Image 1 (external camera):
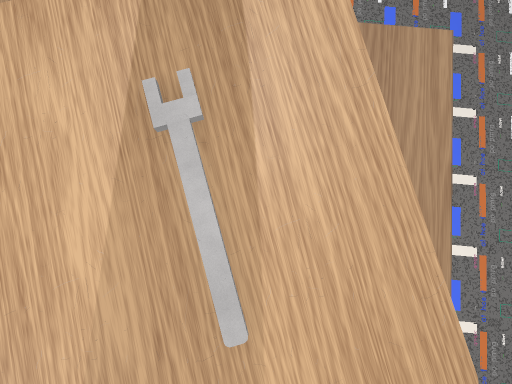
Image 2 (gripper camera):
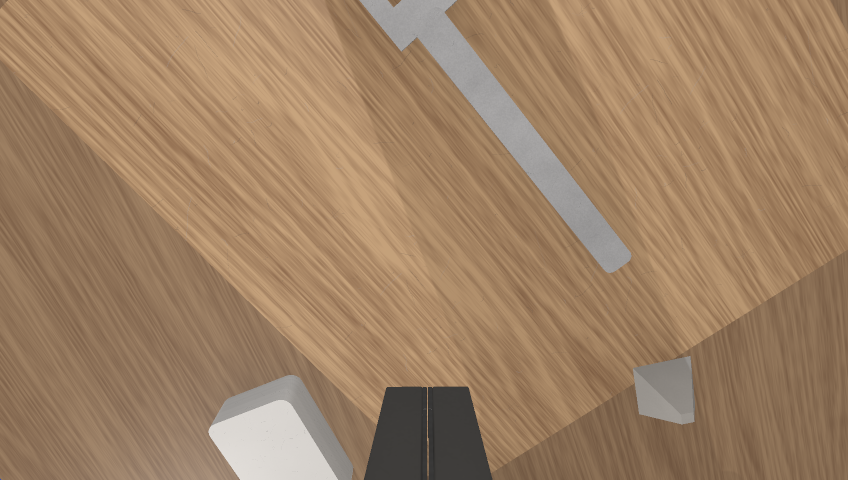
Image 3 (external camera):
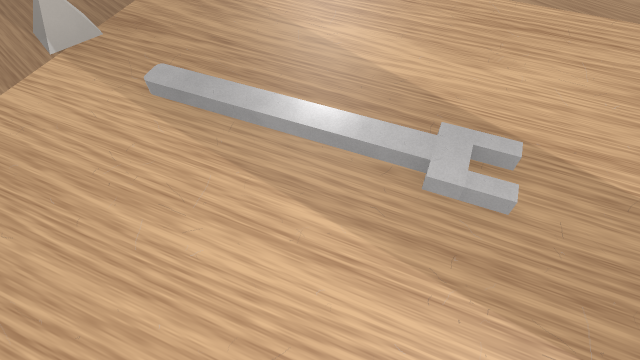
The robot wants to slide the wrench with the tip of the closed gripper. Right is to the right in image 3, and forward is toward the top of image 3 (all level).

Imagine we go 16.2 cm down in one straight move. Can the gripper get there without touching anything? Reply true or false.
true
